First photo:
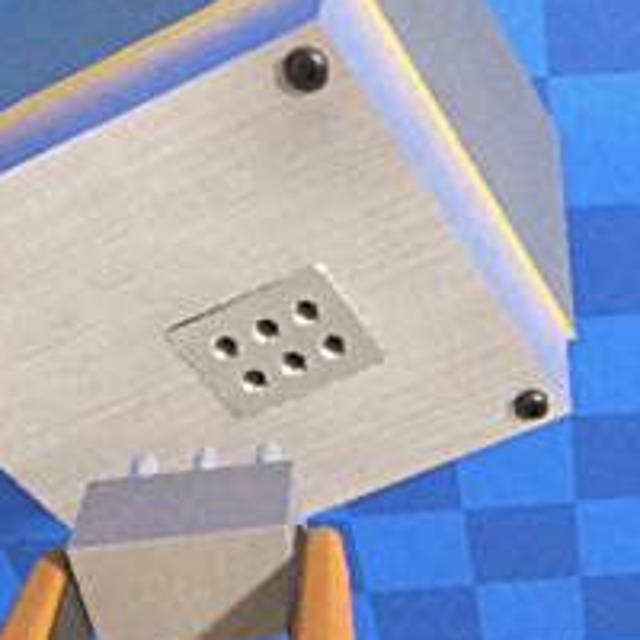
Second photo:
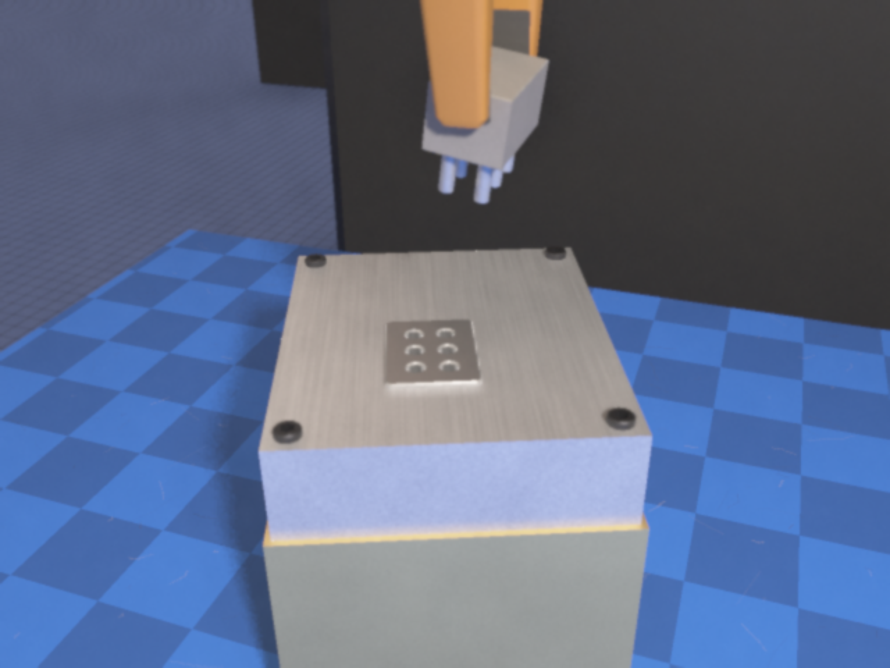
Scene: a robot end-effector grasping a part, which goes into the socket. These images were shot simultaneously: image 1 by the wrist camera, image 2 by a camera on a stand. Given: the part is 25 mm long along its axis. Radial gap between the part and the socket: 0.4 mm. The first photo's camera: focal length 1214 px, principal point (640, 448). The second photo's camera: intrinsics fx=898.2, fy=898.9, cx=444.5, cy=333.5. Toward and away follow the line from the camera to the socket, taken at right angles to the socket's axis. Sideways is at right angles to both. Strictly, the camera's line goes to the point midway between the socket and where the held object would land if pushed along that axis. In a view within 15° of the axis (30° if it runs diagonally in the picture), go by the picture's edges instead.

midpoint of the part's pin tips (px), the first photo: (213, 480)
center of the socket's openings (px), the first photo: (279, 346)
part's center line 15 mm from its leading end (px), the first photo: (201, 546)
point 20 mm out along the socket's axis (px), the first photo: (263, 423)
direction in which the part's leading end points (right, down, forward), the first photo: [-0.19, -0.54, 0.82]
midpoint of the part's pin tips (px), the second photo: (476, 178)
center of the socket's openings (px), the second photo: (431, 349)
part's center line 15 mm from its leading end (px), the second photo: (485, 114)
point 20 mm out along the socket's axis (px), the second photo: (429, 275)
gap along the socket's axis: 44.5 mm
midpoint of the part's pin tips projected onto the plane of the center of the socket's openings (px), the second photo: (474, 354)
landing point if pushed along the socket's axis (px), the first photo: (258, 295)
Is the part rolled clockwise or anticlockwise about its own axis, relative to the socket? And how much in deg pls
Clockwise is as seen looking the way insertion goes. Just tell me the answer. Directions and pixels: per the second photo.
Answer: 24° clockwise
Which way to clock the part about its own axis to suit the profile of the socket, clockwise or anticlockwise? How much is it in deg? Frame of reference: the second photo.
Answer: 24° anticlockwise
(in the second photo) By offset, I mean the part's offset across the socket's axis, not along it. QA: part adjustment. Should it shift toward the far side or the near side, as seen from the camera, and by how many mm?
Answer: Far side, 2.5 mm
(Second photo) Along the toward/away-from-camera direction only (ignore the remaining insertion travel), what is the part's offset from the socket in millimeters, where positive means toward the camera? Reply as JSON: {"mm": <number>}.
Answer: {"mm": 2.5}
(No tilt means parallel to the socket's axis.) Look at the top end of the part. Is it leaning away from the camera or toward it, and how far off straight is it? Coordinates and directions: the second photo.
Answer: Toward the camera, 8 degrees
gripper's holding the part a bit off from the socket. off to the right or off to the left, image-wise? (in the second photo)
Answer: to the right
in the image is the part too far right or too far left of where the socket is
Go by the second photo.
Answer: too far right
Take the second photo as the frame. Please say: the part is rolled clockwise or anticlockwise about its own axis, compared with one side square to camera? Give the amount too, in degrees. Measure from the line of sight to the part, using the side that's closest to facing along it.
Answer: 16° clockwise
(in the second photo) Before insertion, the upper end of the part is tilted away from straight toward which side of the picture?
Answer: Right
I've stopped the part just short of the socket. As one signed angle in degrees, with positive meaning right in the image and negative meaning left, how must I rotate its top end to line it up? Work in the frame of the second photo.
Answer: -6°
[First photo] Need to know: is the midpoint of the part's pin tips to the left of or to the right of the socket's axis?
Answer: left
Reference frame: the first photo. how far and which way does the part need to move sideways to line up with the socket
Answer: 5.1 mm right
